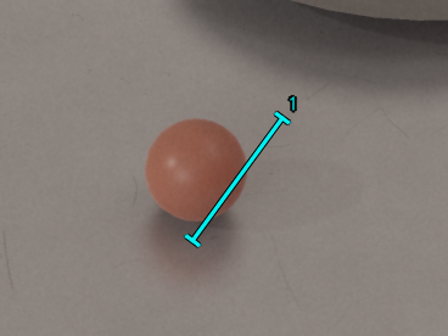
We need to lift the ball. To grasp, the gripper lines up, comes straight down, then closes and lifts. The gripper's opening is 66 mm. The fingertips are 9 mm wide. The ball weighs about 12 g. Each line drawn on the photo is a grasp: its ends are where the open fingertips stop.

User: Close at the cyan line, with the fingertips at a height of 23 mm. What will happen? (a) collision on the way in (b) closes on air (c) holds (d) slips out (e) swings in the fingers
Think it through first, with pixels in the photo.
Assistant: Open fingertips: (192, 240) and (282, 118)
Way in: clear.
The fingers overlap it by 6 mm from their tips.
They meet a corner or a slope.
That's too steep for friction to hold.
Answer: d
